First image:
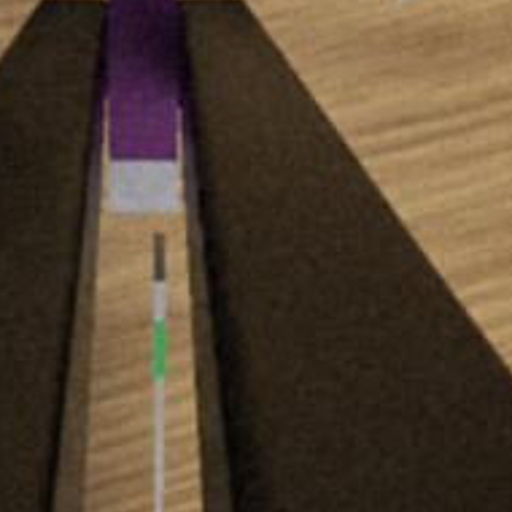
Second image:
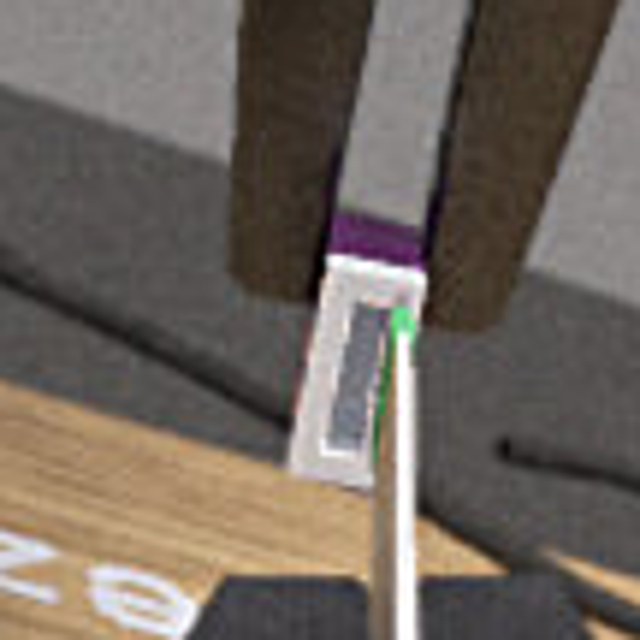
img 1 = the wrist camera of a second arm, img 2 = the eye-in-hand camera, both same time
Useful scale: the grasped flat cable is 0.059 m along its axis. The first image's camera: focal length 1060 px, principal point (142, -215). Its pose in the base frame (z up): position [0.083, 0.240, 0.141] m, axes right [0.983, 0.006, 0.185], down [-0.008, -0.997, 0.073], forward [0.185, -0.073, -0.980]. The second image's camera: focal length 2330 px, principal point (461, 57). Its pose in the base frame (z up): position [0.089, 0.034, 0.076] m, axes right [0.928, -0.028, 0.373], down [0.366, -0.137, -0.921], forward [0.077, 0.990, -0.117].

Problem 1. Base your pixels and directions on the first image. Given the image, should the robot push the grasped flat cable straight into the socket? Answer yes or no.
No. Swing the grasped flat cable's rear end 4° towards the camera, pivoting on its tip. Shift the grasped flat cable 2 mm left and 3 mm away from the camera. Then guide it straight in.
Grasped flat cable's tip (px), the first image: (159, 256)
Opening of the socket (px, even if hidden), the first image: (142, 180)
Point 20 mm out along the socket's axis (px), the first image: (142, 367)
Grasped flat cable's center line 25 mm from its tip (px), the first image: (158, 483)
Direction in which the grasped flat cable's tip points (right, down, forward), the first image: [0.00, -0.99, -0.10]
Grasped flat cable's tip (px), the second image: (391, 358)
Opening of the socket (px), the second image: (355, 380)
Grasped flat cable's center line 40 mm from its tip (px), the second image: (389, 597)
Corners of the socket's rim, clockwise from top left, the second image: (353, 303), (388, 310), (357, 455), (323, 449)
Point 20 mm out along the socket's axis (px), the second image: (355, 458)
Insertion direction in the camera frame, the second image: [-0.04, -0.10, 0.99]
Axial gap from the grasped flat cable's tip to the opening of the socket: 6 mm
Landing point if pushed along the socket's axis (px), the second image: (390, 337)
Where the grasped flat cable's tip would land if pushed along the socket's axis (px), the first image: (159, 194)
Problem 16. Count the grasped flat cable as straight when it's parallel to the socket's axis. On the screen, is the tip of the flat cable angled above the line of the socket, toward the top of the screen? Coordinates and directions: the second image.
Yes
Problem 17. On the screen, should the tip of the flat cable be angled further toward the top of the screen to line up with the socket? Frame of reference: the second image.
No
